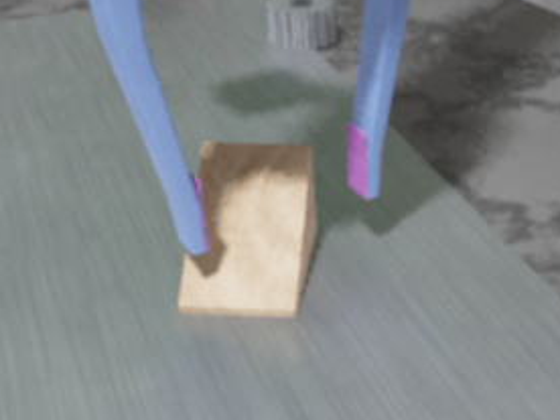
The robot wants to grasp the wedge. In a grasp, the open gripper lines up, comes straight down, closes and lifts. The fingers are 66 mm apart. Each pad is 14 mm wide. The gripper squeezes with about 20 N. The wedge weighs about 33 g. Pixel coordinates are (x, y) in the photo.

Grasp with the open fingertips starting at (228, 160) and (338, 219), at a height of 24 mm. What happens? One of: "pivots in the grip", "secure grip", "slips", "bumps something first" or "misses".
slips
